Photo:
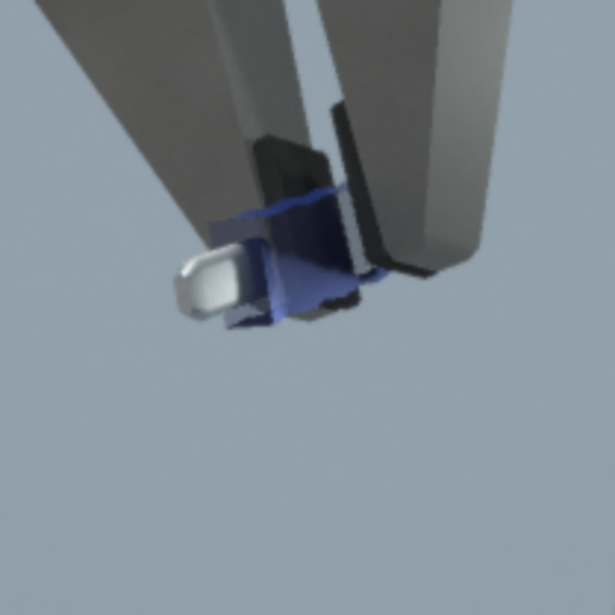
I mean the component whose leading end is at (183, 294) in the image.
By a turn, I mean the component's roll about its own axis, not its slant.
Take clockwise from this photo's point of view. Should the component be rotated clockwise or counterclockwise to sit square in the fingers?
counterclockwise
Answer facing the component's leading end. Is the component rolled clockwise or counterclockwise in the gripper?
clockwise
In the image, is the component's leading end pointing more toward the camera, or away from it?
toward
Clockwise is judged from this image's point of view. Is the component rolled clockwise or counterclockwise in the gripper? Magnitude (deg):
clockwise, 15°
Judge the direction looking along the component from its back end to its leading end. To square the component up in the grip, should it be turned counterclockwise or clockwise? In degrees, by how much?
clockwise, 15°
